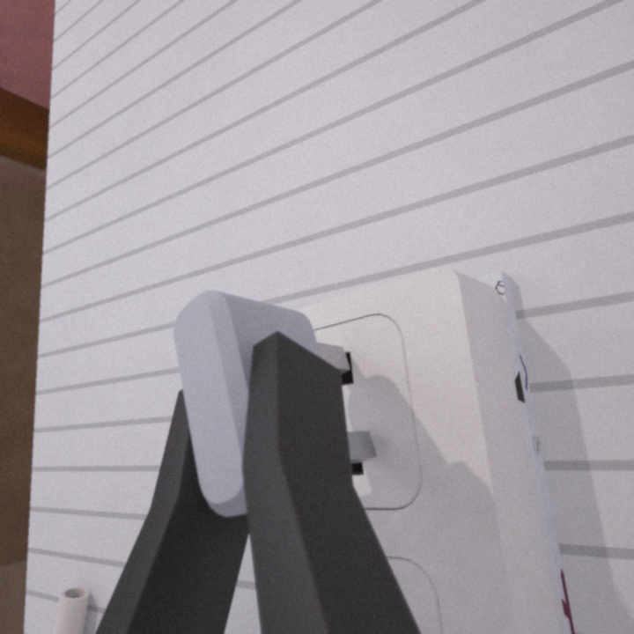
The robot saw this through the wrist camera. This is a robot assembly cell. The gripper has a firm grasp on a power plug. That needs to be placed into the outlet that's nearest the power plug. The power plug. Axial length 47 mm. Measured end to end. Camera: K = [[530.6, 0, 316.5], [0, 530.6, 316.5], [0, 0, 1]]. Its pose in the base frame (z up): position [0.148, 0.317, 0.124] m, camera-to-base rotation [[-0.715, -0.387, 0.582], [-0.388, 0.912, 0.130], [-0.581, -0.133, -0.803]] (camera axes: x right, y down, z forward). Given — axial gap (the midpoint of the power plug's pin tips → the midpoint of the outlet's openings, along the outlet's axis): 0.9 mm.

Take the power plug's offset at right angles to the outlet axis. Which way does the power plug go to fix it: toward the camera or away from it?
Away from the camera, 2.8 mm.
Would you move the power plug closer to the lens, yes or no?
No
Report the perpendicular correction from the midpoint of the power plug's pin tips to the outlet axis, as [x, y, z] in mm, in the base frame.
[1.2, 3.6, -0.2]
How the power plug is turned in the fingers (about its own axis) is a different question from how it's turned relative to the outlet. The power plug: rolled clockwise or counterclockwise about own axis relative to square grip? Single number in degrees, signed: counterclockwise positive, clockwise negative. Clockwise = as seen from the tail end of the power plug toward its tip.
0
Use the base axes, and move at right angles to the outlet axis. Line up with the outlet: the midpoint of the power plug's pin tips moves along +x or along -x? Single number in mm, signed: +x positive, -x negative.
1.2
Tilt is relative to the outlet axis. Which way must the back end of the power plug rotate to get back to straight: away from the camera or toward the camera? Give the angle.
Away from the camera, 2°
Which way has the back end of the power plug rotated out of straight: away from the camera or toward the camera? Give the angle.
Toward the camera, 2°
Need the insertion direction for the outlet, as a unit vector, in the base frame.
[-0.06, -0.04, -1.00]
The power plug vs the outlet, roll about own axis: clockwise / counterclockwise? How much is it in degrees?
Counterclockwise, 14°
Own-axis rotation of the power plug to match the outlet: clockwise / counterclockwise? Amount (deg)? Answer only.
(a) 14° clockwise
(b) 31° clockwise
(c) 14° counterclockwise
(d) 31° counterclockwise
a
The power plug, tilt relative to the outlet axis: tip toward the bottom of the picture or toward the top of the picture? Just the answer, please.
Down
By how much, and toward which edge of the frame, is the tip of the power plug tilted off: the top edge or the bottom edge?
2° toward the bottom edge
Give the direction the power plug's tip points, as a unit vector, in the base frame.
[-0.04, 0.00, -1.00]
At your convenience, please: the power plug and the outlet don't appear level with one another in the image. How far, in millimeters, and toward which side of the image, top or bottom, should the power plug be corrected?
Toward the bottom, 2.5 mm
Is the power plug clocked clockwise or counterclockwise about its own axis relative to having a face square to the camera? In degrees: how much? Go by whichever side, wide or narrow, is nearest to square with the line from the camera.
Counterclockwise, 23°
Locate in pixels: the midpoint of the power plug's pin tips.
(354,402)
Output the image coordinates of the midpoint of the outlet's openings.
(347,412)
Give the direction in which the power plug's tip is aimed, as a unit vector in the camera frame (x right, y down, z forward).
[0.61, 0.15, 0.78]
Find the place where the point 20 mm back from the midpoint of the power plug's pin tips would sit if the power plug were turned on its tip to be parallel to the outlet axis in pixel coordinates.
(300,403)
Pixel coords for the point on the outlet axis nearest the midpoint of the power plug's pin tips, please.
(345,412)
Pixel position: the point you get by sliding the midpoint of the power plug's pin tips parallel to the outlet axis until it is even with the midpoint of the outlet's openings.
(356,402)
